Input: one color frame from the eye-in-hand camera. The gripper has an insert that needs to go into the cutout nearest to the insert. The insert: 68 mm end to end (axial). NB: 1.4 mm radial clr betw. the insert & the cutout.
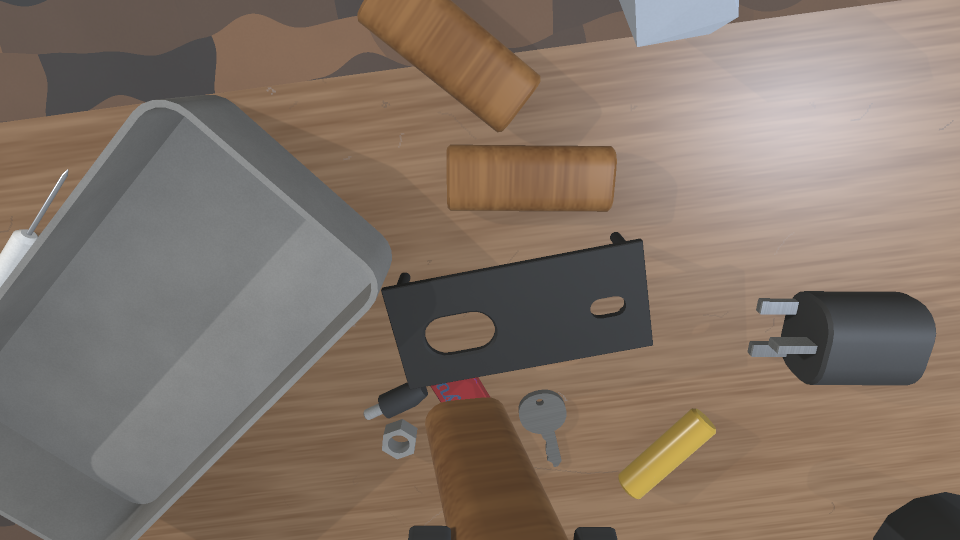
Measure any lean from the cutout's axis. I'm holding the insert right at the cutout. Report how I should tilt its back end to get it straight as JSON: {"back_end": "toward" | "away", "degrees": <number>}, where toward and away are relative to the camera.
{"back_end": "away", "degrees": 4}
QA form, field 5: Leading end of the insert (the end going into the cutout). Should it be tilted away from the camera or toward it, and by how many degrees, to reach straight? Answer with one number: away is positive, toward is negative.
-4°
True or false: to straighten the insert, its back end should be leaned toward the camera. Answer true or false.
false
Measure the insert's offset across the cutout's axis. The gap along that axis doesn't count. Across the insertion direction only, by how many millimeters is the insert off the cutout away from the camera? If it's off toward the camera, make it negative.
+2.7 mm
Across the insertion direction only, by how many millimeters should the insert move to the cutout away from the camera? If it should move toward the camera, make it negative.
-2.7 mm
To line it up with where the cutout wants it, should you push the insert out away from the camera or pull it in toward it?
Pull in
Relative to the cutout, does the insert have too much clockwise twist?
Yes.
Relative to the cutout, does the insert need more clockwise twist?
No.
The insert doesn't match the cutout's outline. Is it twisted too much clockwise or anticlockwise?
clockwise
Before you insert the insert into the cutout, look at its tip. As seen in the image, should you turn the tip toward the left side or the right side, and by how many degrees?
The right side, 12 degrees
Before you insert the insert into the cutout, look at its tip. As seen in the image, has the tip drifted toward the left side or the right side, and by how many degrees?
The left side, 12 degrees
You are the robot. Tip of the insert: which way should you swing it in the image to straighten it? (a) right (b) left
a
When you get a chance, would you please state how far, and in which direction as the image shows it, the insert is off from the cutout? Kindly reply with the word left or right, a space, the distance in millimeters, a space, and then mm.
right 3.7 mm
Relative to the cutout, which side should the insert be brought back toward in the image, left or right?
Left
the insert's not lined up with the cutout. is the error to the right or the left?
to the right
